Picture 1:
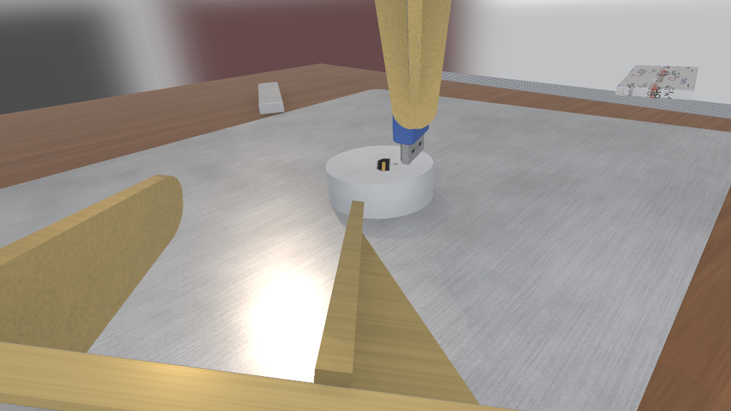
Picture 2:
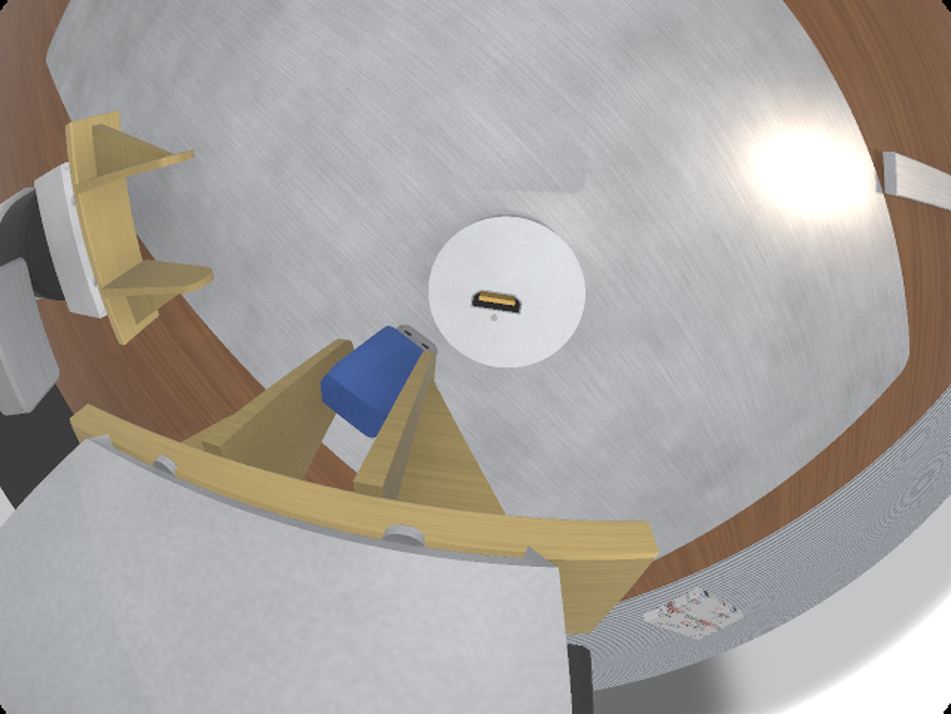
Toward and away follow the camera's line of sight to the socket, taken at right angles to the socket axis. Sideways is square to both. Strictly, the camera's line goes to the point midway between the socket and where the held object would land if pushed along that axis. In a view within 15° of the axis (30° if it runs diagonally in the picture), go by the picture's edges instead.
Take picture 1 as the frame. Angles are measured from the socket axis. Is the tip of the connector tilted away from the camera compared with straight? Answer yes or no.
yes
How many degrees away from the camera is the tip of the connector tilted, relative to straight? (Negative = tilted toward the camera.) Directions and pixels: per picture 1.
8°
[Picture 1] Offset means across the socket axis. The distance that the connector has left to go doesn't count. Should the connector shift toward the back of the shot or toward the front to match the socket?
Toward the back
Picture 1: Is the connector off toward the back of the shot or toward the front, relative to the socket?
Toward the front
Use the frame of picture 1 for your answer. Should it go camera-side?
No.
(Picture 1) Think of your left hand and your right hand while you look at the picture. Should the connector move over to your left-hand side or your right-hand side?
It should move over to the left-hand side.
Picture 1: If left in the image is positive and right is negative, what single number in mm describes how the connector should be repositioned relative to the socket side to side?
+11.6 mm
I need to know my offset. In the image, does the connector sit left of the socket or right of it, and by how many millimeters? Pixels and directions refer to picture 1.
Right of it, 11.6 mm
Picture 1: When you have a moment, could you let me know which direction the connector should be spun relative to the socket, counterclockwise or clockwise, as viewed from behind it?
Counterclockwise
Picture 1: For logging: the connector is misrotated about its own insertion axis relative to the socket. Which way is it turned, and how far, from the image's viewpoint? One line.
clockwise 27 degrees
